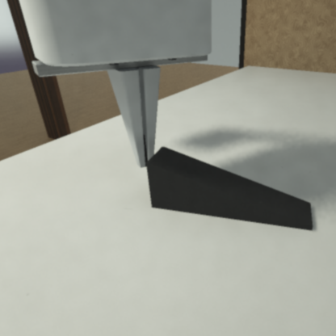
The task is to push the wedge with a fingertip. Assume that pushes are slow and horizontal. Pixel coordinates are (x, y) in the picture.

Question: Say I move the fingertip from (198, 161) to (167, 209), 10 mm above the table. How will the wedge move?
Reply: It slides, and turns counterclockwise by about 45° (seen from above).
